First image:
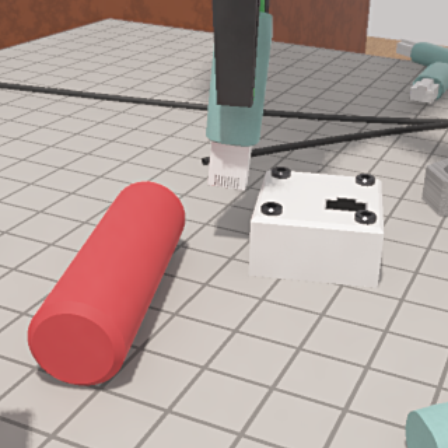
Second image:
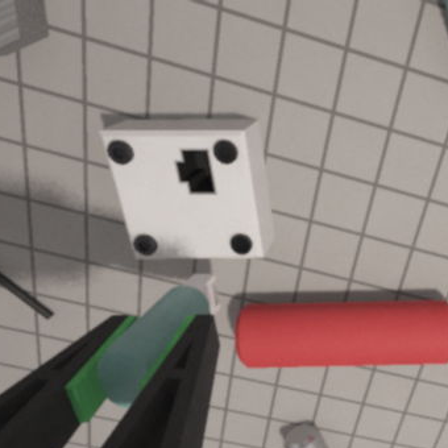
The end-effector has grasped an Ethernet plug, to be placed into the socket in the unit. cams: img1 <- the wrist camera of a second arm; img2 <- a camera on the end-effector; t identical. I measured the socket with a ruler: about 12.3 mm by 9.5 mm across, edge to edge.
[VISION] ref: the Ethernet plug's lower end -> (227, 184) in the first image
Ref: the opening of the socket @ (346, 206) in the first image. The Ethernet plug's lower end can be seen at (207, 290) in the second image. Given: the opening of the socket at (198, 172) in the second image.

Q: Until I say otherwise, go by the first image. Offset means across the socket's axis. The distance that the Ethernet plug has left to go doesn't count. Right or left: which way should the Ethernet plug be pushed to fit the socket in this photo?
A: It should be pushed to the right.
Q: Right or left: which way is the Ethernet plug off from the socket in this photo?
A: It's off to the left.
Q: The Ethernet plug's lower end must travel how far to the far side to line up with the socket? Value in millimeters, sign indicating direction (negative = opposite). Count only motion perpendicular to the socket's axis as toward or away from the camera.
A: -6
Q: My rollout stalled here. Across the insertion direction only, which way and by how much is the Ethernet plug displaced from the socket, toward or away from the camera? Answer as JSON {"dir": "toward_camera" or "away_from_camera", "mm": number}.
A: {"dir": "away_from_camera", "mm": 6}
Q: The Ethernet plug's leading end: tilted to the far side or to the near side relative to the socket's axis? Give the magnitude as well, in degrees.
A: 1° to the near side
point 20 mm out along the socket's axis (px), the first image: (352, 144)
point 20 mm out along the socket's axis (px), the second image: (172, 192)
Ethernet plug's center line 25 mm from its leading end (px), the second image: (175, 326)
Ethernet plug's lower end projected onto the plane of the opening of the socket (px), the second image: (209, 287)
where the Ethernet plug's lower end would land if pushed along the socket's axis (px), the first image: (227, 190)
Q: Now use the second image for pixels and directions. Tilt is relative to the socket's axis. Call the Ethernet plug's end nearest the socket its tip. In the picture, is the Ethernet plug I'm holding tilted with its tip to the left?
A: No
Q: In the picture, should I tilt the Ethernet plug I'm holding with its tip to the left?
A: Yes
